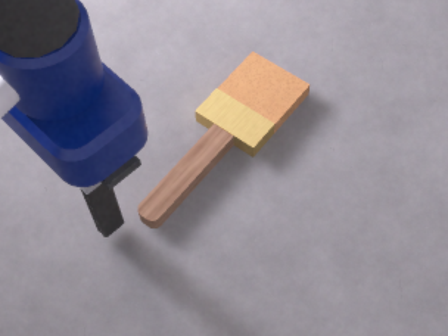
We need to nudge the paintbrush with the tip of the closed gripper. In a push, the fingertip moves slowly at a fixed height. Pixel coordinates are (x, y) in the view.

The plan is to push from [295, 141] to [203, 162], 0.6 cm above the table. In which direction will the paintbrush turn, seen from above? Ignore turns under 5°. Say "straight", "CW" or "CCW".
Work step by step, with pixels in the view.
In the view, it goes mostly left.
The center of mass is at [230, 127].
The push's line passes below the center of mass.
Pushing left, below the center of mass, turns it clockwise.
Answer: CW
